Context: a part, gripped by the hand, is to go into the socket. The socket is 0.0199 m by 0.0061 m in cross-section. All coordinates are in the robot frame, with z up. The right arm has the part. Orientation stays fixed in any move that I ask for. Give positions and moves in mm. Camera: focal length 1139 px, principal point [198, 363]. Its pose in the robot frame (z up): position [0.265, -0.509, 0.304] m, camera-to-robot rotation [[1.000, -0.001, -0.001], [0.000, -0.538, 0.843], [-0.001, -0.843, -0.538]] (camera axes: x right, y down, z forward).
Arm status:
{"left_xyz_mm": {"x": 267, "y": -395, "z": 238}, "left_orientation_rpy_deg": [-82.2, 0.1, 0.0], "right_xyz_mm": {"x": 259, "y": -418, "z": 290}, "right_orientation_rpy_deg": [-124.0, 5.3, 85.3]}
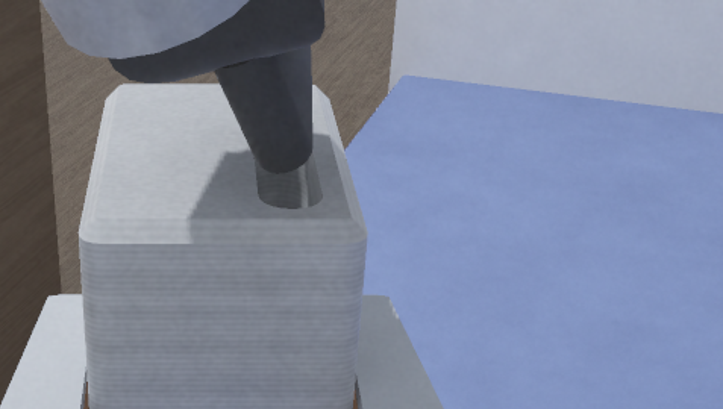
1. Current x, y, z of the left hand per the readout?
{"x": 267, "y": -395, "z": 238}
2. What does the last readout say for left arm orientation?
[-82.2, 0.1, 0.0]
